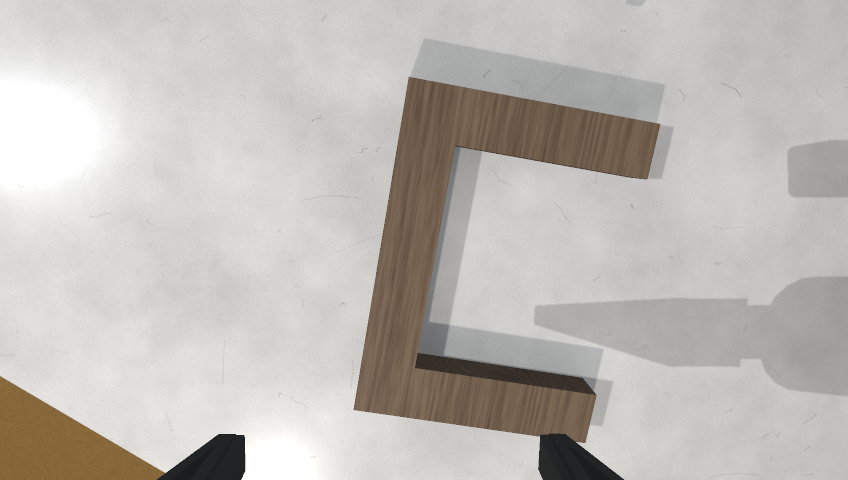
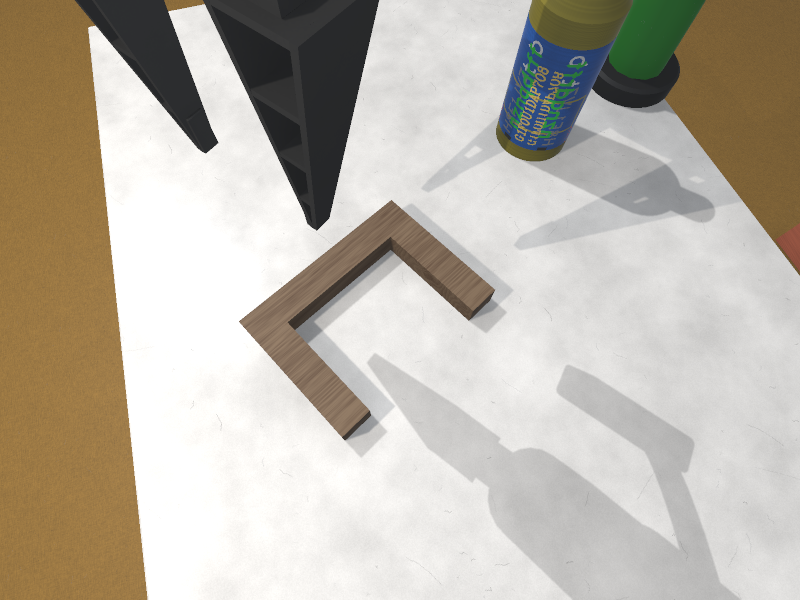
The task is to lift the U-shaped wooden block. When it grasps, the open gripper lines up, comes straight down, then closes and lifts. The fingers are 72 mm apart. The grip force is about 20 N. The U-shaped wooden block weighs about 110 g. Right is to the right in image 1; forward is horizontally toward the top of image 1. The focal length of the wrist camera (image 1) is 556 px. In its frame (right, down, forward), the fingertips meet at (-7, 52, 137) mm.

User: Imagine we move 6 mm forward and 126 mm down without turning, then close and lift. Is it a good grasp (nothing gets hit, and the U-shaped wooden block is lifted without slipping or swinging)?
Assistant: No.

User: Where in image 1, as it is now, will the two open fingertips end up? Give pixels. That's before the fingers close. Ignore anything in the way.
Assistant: (319, 294) and (473, 296)
